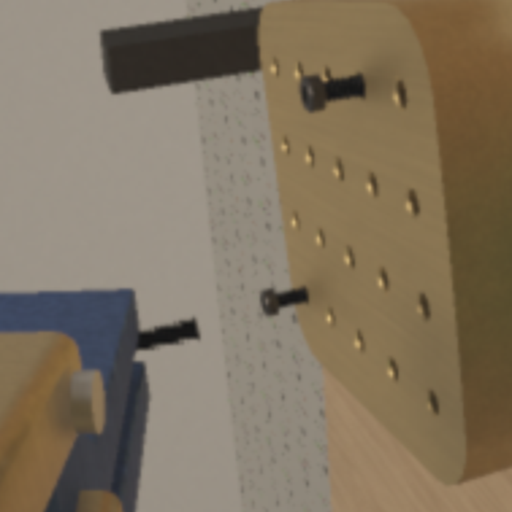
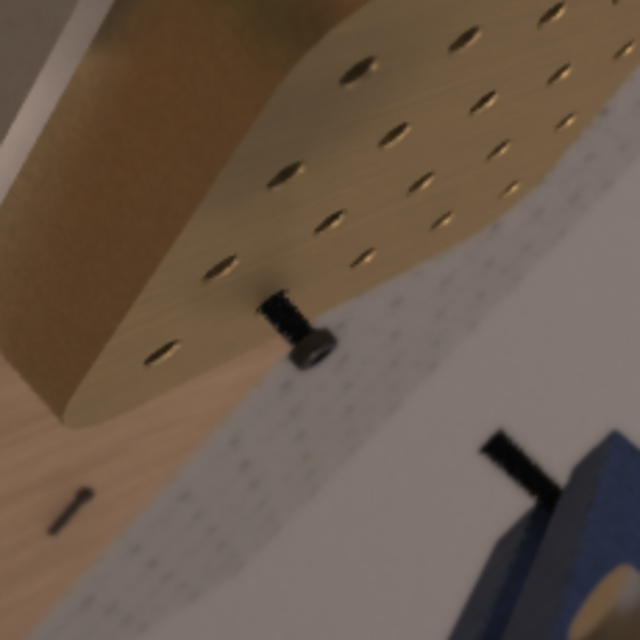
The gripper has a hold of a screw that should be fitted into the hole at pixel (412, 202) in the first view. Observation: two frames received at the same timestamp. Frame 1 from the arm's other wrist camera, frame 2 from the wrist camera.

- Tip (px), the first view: (197, 328)
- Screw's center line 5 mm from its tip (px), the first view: (154, 338)
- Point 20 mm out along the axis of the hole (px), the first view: (246, 236)
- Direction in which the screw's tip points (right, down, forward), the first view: [0.96, -0.20, 0.18]
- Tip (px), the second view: (489, 439)
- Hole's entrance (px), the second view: (221, 269)
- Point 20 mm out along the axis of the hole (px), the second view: (375, 442)
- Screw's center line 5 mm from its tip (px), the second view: (534, 480)
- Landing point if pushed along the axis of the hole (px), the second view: (274, 199)
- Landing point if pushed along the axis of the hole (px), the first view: (418, 279)
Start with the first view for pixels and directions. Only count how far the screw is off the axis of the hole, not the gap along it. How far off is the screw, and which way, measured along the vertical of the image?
9 mm toward the bottom
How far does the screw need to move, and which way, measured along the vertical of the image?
9 mm toward the top
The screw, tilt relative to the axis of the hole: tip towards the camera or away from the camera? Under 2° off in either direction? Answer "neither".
Towards
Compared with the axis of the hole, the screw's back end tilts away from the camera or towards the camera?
Away
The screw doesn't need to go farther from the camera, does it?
No, it doesn't.
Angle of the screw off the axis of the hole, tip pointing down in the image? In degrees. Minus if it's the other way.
-1.6
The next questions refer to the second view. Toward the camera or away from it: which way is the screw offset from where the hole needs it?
Toward
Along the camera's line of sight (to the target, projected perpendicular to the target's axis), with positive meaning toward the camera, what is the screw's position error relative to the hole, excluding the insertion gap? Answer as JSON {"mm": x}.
{"mm": 7}
